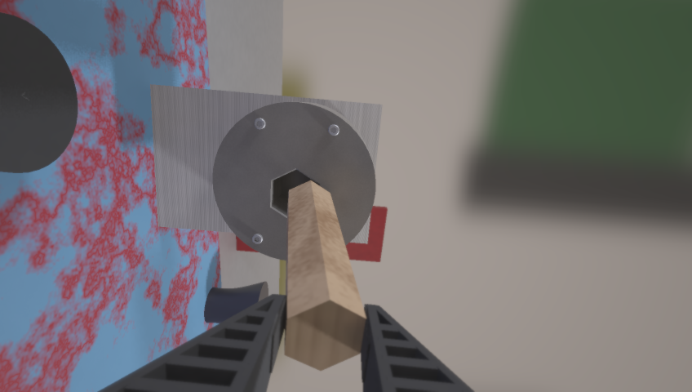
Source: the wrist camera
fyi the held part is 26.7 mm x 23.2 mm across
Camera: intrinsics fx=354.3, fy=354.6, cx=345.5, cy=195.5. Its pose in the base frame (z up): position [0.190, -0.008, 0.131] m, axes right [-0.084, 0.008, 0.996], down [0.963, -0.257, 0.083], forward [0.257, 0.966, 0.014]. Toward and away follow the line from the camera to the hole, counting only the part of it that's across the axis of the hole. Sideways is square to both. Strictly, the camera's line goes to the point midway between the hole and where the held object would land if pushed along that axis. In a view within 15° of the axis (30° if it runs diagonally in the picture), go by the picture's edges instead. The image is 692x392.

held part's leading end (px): (308, 202)
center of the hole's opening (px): (294, 195)
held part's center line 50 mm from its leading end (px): (314, 246)
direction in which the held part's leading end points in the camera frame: [-0.14, -0.37, 0.92]
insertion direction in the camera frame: [0.01, -0.26, 0.97]
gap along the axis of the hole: 6 mm
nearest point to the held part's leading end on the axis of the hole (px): (293, 198)
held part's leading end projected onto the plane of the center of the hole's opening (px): (309, 199)

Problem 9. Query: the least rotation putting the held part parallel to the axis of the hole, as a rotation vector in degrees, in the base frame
[9, 0, -6]

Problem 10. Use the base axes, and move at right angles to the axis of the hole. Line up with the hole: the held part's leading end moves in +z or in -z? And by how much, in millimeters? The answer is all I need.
-z, 9 mm

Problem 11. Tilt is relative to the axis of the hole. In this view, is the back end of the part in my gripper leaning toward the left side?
No

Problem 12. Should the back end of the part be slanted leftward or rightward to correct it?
It should be slanted leftward.

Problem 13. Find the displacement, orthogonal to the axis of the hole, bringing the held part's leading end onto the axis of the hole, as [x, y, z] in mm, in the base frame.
[-1.5, 0.0, -8.8]

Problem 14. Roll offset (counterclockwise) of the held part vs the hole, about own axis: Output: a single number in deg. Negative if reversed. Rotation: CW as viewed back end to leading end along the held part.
-1.9

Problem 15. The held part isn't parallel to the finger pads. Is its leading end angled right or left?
left

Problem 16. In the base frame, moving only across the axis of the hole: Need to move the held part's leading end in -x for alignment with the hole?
yes

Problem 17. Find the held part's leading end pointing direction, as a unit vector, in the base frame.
[-0.10, 0.98, -0.16]

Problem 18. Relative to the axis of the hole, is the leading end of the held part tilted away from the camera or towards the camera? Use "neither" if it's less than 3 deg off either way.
neither

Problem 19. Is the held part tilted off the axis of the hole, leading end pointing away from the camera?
no
